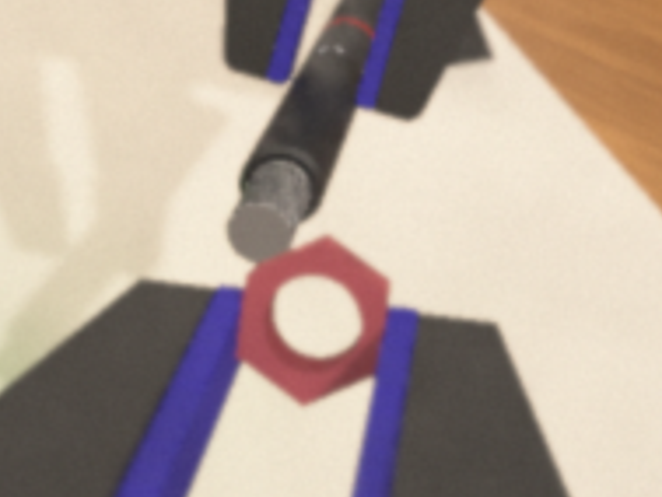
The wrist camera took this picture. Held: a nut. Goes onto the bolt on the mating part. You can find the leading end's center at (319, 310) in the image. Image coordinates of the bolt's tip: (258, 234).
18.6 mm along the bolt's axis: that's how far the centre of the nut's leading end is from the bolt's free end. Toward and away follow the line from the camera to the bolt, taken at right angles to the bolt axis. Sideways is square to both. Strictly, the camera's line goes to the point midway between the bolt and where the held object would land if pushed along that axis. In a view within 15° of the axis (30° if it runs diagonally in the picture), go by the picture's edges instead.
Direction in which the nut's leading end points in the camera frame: [0.05, 0.01, 1.00]
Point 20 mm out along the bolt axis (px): (204, 349)
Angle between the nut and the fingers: 18.2 degrees
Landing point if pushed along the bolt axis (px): (352, 208)
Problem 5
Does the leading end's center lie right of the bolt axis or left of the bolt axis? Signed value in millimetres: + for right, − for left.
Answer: 6.6
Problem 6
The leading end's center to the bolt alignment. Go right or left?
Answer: Left
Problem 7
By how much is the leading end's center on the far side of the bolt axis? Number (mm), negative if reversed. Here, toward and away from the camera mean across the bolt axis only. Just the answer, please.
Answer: -5.5
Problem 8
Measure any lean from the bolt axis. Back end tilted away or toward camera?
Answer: toward
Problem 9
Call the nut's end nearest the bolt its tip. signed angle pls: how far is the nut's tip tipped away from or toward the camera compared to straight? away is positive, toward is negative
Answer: +16.9°
